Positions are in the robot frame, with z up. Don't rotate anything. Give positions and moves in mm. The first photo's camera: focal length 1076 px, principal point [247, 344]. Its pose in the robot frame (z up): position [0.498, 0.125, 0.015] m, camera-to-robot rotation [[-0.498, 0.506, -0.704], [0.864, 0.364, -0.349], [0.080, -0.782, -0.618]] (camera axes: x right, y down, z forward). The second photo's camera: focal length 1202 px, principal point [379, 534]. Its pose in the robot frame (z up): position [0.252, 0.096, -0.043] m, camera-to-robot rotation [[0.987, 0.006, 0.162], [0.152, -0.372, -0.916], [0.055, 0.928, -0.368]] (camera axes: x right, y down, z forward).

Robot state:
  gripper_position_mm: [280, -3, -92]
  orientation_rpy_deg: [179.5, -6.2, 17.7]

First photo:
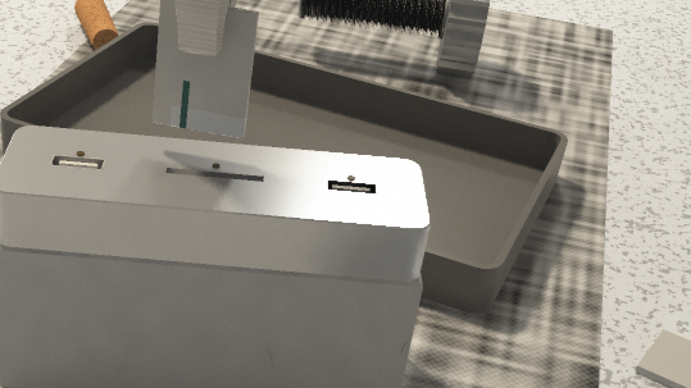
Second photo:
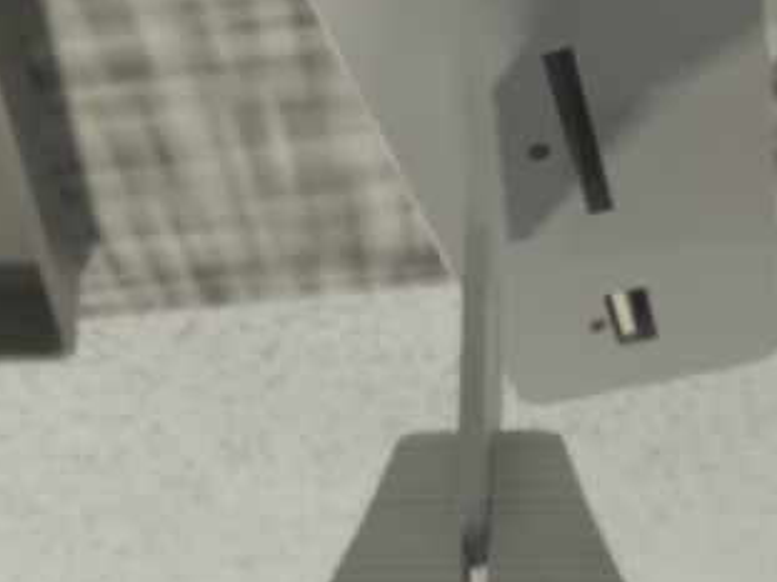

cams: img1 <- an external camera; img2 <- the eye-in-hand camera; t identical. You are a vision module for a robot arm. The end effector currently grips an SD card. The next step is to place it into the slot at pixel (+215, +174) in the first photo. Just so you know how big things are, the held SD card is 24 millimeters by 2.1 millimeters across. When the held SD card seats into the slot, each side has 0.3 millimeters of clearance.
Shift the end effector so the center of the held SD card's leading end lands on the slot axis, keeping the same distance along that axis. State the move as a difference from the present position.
[7, 10, 0]
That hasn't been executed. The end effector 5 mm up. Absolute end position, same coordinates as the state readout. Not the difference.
[280, -3, -87]
